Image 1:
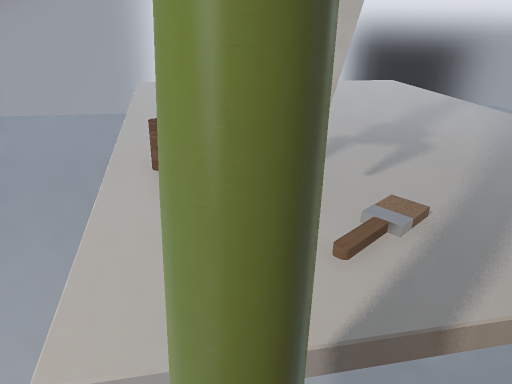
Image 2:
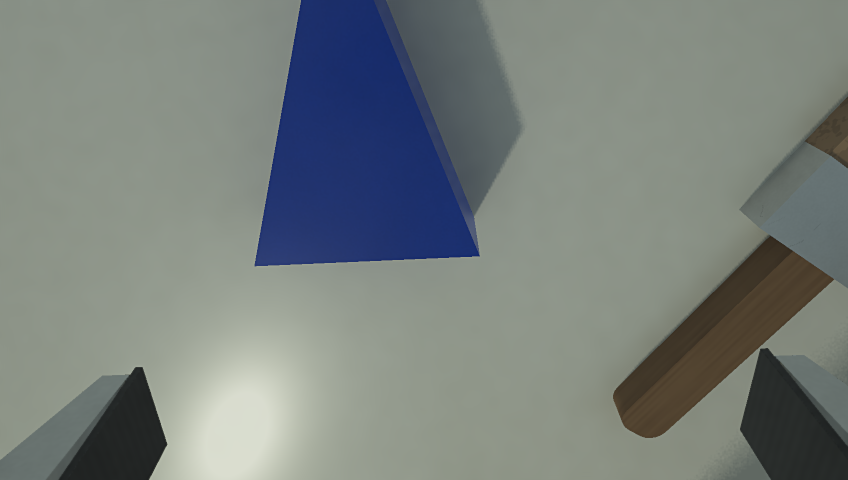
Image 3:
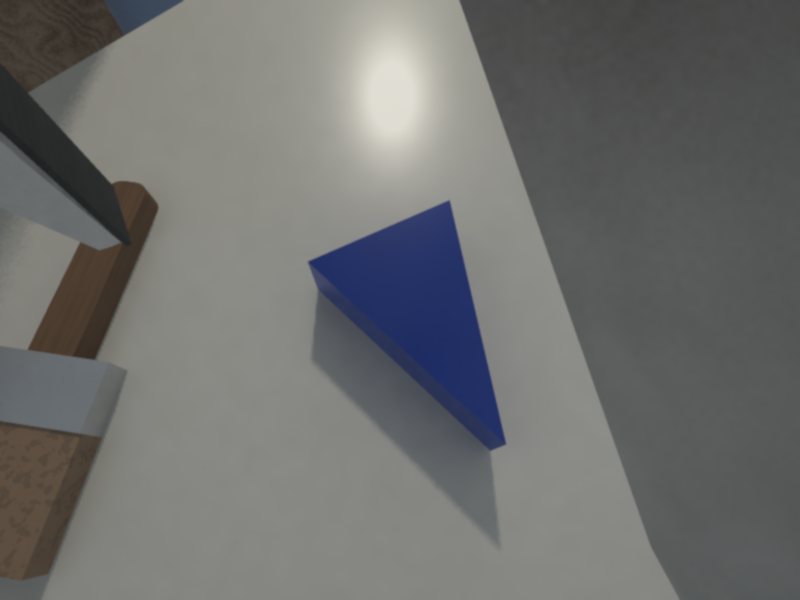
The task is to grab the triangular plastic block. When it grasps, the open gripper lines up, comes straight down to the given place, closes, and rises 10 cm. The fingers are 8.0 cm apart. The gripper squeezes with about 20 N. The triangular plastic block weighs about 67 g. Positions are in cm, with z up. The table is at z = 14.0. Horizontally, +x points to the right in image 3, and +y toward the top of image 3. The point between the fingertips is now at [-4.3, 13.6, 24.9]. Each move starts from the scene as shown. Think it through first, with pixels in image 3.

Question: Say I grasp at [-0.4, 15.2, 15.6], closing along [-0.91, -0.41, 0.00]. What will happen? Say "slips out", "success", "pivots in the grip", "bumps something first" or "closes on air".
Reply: Open fingertips: [365, 311] and [542, 240]
Their height above the table: 1.6 cm
Way in: a finger hits the triangular plastic block at [369, 318].
Answer: bumps something first

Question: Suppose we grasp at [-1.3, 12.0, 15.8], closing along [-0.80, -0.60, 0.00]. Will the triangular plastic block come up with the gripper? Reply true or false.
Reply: Open fingertips: [350, 414] and [517, 290]
Their height above the table: 1.8 cm
Way in: clear.
The fingers overlap it by 0.8 cm from their tips.
Width at the pads: 3.2 cm
Once gripped, the pads press on it about 20° from head-on.
Weight: about 67 g
Center of mass: [415, 305], 2.0 cm horizontally from the middle of where it's gripped
The pads can hold that.
Answer: true

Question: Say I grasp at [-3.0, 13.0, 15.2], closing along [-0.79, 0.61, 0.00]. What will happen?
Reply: Open fingertips: [316, 270] and [477, 389]
Their height above the table: 1.2 cm
Way in: a finger hits the triangular plastic block at [490, 374].
Answer: A finger hits the triangular plastic block on the way in.

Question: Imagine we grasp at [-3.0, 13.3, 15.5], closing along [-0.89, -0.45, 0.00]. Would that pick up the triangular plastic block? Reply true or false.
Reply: Open fingertips: [296, 363] and [481, 277]
Their height above the table: 1.5 cm
Way in: clear.
The fingers overlap it by 1.1 cm from their tips.
Width at the pads: 4.5 cm
Once gripped, the pads press on it about 20° from head-on.
Weight: about 67 g
Center of mass: [415, 305], 0.1 cm horizontally from the middle of where it's gripped
The pads can hold that.
Answer: true

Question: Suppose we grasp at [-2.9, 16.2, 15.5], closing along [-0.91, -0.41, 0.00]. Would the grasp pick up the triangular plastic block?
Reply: Open fingertips: [303, 287] and [480, 219]
Their height above the table: 1.5 cm
Way in: clear.
The fingers overlap it by 1.1 cm from their tips.
Width at the pads: 6.2 cm
Once gripped, the pads press on it head-on.
Weight: about 67 g
Center of mass: [415, 305], 2.6 cm horizontally from the middle of where it's gripped
The pads can hold that.
Answer: Yes.

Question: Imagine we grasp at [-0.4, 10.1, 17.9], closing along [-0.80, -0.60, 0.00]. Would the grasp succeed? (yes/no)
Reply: Open fingertips: [372, 471] and [567, 317]
Their height above the table: 3.9 cm
Way in: clear.
Between the pads: nothing. They close 1.3 cm short of it.
Answer: no

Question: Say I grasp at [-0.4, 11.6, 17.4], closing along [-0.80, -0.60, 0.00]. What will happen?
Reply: Open fingertips: [373, 419] and [555, 281]
Their height above the table: 3.4 cm
Way in: clear.
Between the pads: nothing. They close 0.8 cm short of it.
Answer: The fingers miss it, and close on air.
